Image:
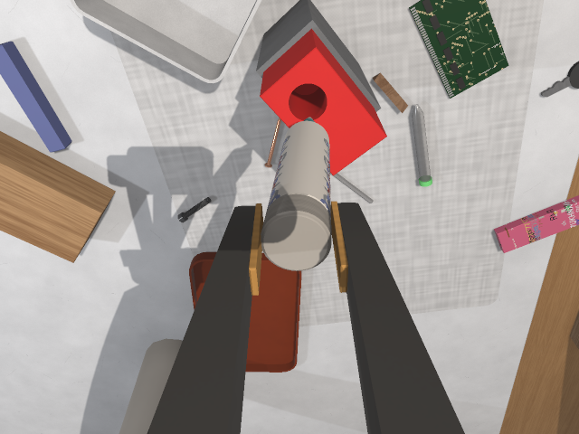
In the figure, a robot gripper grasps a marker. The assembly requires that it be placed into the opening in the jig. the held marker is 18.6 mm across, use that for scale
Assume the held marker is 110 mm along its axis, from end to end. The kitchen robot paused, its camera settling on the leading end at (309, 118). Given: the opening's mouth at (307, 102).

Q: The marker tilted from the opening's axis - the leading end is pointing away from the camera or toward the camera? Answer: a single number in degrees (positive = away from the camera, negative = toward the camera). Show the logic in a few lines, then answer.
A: If it were straight, the marker would be seen about 22° from end-on
It's seen about 17° from end-on
Its tail end leans 22 - 17 = 5° toward the camera, so its leading end points away from the camera
Answer: 5

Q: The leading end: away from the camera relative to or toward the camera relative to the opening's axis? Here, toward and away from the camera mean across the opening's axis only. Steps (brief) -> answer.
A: Leading end at (309, 118), opening at (307, 102)
Gap along the axis ≈ 19.5 mm
Pushed straight in, it lands at (307, 104)
Its miss has a component of 1.7 px away from the camera
Scale that way ≈ 1.88 px/mm
Offset = 1.7 / 1.88 = 0.9 mm
Answer: away

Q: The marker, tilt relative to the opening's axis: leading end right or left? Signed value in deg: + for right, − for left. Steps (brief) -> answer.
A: Leading end at (309, 118)
50 mm back along its center line: (305, 157)
If it were straight, that would be at (314, 168)
The difference has a component of 8.5 px left
At about 2.63 px/mm, that's 8.5 / 2.63 = 3.2 mm
Its tail end leans asin(3.2 / 50) = 4° that way, so its leading end points right
Answer: 4

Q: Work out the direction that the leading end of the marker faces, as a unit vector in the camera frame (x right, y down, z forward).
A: [0.06, -0.48, 0.87]

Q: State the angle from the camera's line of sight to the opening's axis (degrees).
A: 20°

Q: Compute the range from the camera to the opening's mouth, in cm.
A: 23.1 cm
